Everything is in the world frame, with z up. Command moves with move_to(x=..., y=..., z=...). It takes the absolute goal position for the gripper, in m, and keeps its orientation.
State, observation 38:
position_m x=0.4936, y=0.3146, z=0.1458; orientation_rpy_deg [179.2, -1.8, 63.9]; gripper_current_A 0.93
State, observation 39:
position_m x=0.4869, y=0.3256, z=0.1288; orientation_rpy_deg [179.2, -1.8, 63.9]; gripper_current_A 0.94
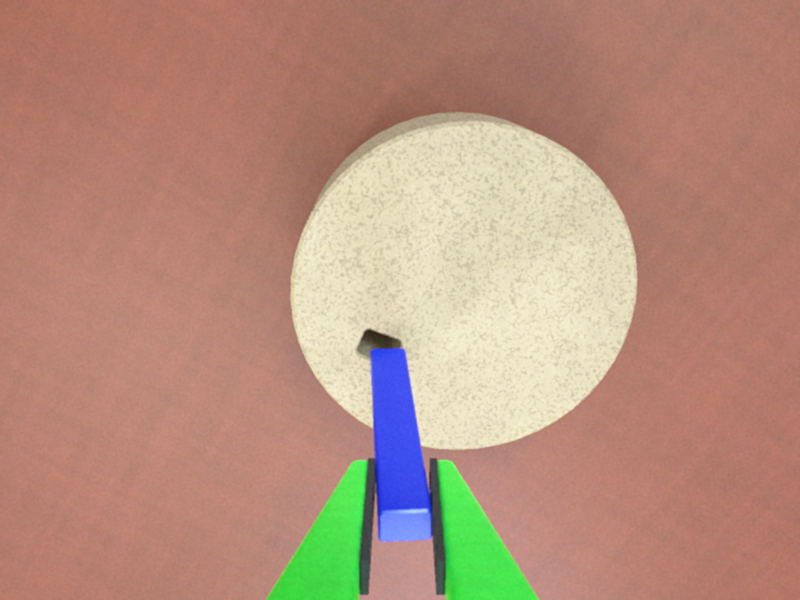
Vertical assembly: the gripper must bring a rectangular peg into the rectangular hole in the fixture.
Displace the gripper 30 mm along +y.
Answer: move_to(x=0.4869, y=0.3556, z=0.1288)
